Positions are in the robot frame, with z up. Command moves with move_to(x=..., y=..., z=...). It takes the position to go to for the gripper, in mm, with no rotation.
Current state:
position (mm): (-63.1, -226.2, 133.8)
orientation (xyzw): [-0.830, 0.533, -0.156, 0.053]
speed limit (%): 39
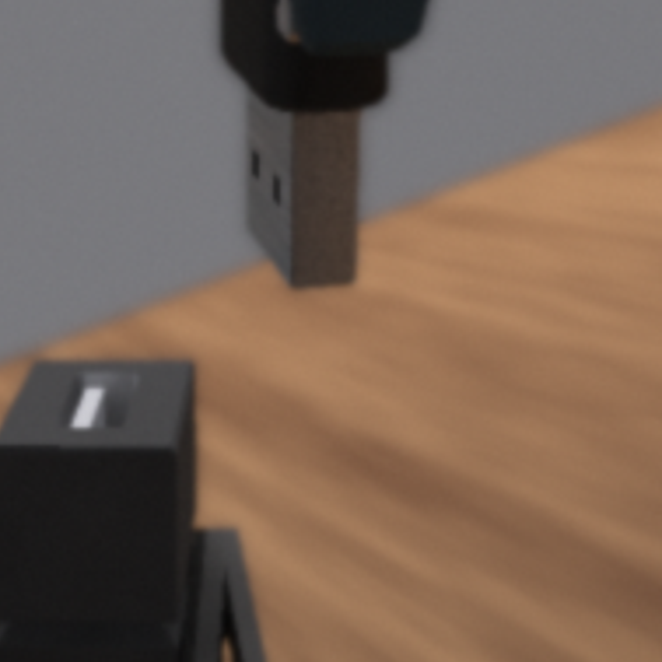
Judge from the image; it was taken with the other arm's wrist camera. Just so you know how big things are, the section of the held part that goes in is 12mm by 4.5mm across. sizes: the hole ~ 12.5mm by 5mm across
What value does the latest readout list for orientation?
[-0.830, 0.533, -0.156, 0.053]
